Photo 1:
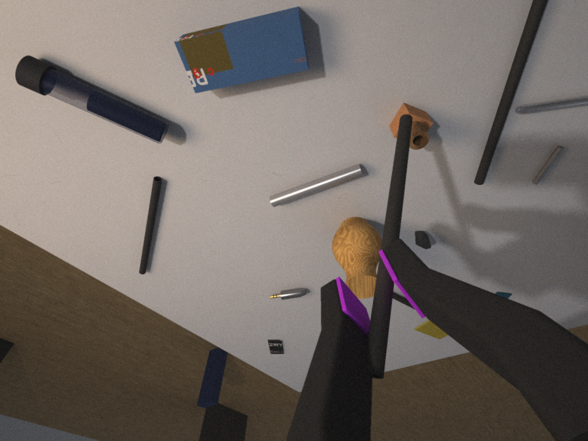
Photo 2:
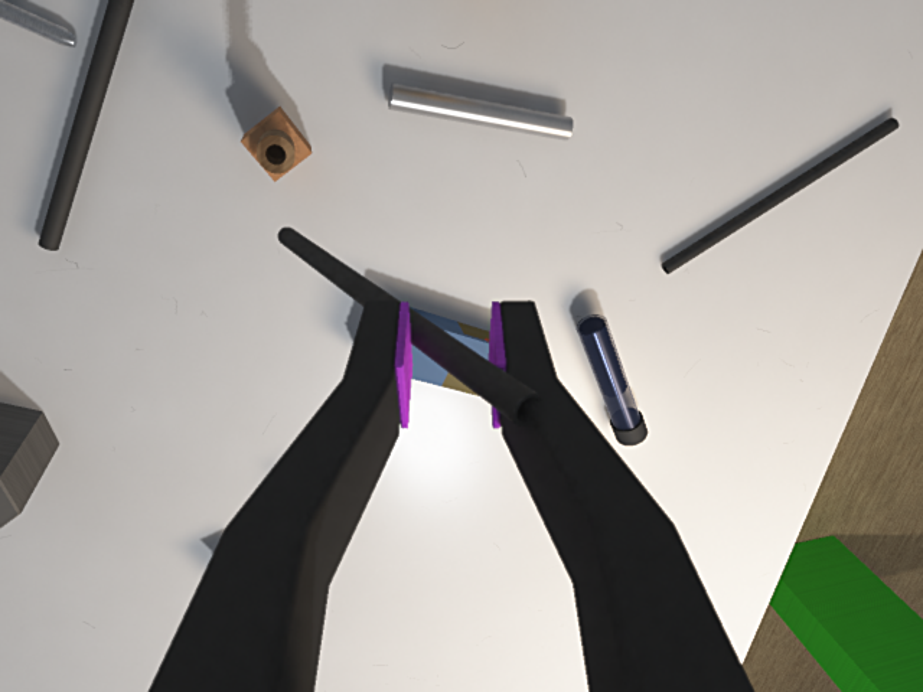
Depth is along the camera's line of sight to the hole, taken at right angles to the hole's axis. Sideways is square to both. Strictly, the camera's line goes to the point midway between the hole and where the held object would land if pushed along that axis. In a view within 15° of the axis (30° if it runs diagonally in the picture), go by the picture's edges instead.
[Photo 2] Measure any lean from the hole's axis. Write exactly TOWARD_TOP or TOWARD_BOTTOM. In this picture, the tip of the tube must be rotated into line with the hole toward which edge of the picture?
TOWARD_TOP

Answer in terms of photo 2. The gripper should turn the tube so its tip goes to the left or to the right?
So the tip goes to the right.

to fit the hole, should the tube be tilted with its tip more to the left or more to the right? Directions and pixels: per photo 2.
right

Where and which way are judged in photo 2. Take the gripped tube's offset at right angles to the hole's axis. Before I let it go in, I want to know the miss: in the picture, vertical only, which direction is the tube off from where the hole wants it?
Down

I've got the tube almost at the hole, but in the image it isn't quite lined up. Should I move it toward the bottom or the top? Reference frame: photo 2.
top
